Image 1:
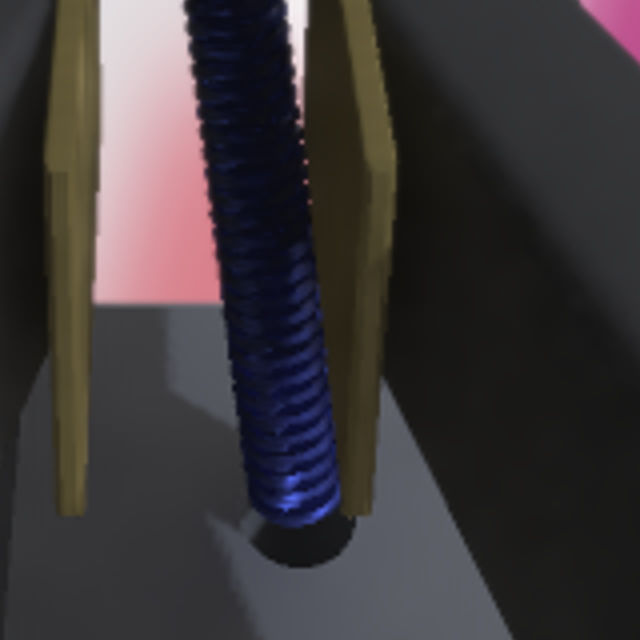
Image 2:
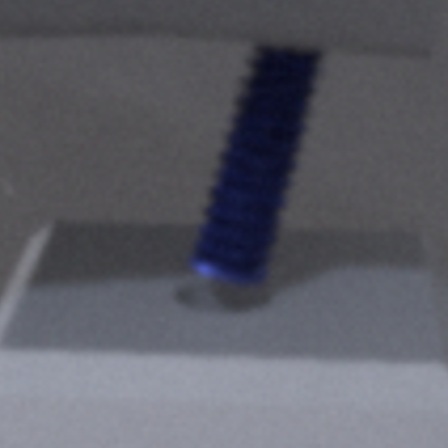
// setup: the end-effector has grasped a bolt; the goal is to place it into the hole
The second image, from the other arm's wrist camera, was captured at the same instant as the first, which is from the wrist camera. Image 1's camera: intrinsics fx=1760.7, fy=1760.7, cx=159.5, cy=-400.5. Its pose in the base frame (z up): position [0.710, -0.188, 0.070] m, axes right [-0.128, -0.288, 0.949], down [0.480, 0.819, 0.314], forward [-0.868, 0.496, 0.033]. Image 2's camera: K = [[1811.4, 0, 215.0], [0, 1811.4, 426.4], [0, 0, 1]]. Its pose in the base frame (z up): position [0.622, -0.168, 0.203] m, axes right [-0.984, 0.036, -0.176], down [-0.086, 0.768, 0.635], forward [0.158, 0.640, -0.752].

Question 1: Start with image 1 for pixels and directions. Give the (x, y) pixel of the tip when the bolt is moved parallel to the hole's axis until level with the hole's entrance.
[294, 509]

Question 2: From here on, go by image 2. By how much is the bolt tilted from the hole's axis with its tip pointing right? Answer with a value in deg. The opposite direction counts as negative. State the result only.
-14

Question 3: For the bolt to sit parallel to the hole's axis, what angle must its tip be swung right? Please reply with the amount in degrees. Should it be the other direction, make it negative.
14

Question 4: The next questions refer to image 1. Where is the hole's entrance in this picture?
[297, 511]

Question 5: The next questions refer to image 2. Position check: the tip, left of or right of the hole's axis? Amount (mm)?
0 mm

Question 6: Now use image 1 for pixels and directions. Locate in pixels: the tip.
[295, 492]

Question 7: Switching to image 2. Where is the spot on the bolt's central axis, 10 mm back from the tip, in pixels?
[265, 137]

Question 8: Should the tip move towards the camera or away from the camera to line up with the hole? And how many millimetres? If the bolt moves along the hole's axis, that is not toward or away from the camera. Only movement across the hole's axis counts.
0 mm

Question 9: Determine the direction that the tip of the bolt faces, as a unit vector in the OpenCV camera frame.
[-0.27, 0.92, 0.28]

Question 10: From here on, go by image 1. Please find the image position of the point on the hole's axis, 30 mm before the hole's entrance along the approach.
[318, 154]

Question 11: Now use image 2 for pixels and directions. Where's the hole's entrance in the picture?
[223, 296]

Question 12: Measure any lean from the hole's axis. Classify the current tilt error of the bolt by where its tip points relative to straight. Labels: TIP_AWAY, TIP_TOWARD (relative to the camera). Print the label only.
TIP_TOWARD

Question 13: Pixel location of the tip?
[226, 273]

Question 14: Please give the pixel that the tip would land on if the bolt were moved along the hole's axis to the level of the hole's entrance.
[226, 295]
